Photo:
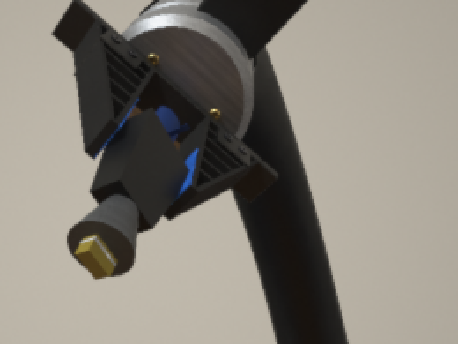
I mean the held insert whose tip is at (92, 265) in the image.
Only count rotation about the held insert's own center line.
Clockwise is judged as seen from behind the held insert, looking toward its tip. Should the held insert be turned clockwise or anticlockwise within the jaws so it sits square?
clockwise
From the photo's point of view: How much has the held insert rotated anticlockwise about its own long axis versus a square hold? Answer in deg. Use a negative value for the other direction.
-21
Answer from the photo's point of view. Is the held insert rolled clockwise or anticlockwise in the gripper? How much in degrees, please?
clockwise, 21°
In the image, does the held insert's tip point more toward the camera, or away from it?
toward
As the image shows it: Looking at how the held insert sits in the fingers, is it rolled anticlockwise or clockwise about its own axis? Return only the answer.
clockwise
